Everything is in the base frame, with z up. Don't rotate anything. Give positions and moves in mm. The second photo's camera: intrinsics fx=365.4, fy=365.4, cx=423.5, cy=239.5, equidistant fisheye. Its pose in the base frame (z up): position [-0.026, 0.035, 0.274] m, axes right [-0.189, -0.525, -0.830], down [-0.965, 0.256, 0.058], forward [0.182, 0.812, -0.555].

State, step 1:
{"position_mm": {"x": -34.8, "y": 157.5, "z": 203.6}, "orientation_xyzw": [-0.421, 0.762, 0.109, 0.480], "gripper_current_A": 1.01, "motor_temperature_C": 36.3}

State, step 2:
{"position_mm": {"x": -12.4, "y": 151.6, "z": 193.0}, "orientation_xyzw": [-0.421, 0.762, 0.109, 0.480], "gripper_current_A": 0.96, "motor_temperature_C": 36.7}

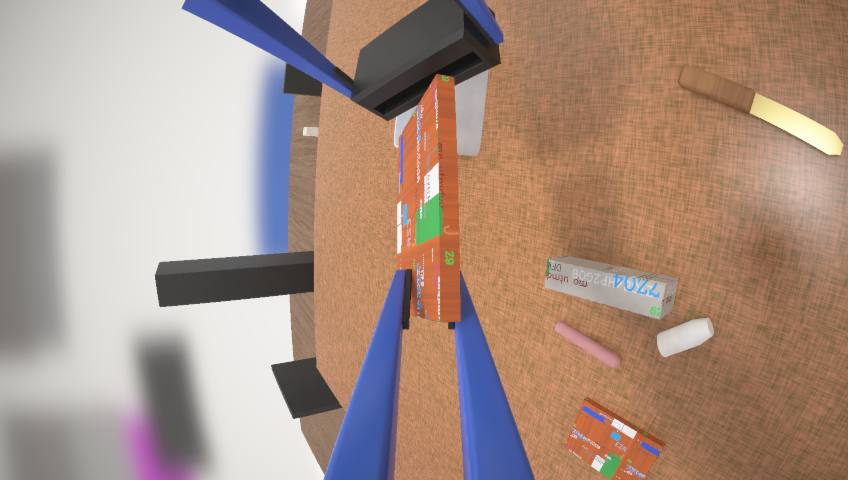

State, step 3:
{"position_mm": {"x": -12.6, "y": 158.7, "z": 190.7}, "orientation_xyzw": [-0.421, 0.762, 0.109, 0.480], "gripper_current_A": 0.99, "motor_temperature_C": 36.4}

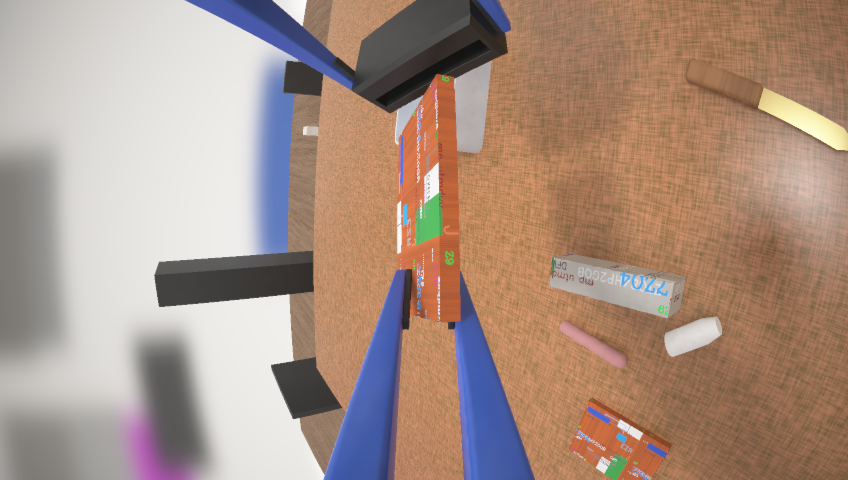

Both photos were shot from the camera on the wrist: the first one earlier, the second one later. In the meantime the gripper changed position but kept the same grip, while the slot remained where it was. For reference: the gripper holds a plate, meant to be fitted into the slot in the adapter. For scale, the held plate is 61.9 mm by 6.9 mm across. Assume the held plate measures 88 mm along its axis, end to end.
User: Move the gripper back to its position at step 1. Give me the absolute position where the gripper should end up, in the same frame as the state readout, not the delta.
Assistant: {"x": -34.8, "y": 157.5, "z": 203.6}
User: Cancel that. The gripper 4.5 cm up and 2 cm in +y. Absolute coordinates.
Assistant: {"x": -12.6, "y": 178.7, "z": 235.7}
